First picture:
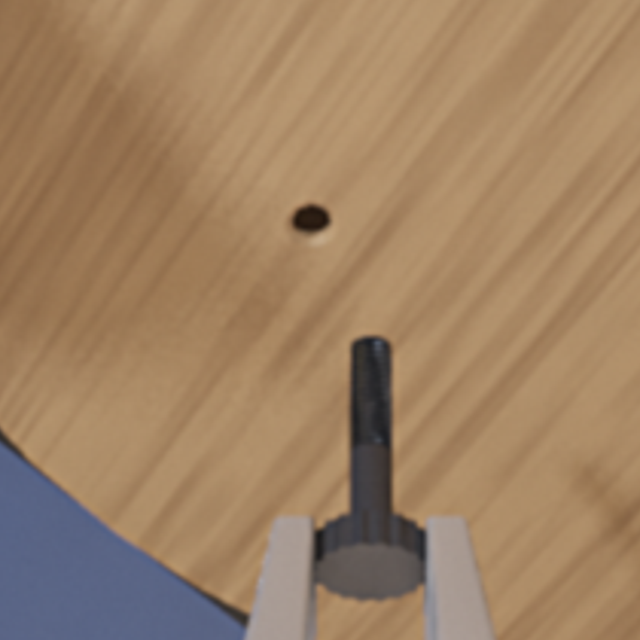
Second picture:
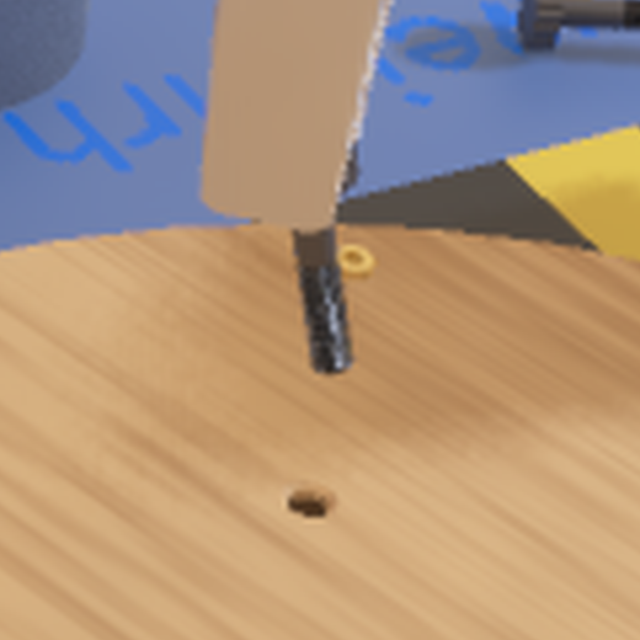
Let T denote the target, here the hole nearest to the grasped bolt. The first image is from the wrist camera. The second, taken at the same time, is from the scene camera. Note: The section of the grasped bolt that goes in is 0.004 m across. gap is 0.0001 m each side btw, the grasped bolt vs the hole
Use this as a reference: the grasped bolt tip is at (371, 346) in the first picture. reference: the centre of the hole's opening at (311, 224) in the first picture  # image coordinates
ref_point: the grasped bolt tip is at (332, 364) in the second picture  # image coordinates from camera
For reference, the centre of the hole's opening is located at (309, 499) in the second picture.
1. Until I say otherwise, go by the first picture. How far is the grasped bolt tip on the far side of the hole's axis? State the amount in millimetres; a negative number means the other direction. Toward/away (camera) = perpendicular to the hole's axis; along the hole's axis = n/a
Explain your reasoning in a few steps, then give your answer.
The first picture: leading end at (371, 346), hole at (311, 224)
The second picture: leading end at (332, 364), hole at (309, 499)
Let g be the gap along the axis, d the offset away from the first picture's camera, and s the offset to the right in the first picture
s ≈ 6.2 mm
In the first picture it looks 10.9 mm out along the axis: 0.55 g + 0.83 d - 0.03 s = 10.9
In the second picture it looks 12.5 mm out along the axis: 0.79 g + 0.05 d - 0.61 s = 12.5
Solving: g = 20.6 mm, d = -0.3 mm
So: -0.3
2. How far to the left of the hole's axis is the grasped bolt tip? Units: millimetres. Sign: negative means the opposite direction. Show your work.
Leading end at (371, 346), hole at (311, 224)
Gap along the axis ≈ 20.6 mm
Pushed straight in, it lands at (370, 223)
Its miss has a component of 59.1 px to the right
Scale that way ≈ 9.58 px/mm
Offset = 59.1 / 9.58 = 6.2 mm
So: -6.2
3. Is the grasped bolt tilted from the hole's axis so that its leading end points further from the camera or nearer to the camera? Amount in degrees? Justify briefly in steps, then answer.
If it were straight, the grasped bolt would be seen about 38° from end-on
It's seen about 54° from end-on
Its rear end leans 54 - 38 = 16° further from the camera, so its leading end points nearer to the camera
So: 16° nearer
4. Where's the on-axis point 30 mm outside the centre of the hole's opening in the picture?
(300, 414)
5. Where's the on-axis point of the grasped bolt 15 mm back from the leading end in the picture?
(371, 489)
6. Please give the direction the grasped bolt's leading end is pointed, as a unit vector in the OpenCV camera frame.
[0.00, -0.69, 0.73]
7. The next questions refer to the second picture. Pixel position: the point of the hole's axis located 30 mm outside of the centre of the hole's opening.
(357, 242)
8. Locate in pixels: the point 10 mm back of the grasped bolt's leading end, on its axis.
(319, 272)
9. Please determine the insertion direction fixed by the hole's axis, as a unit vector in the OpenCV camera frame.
[-0.09, 0.79, 0.61]
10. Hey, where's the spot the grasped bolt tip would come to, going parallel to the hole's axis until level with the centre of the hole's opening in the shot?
(300, 538)
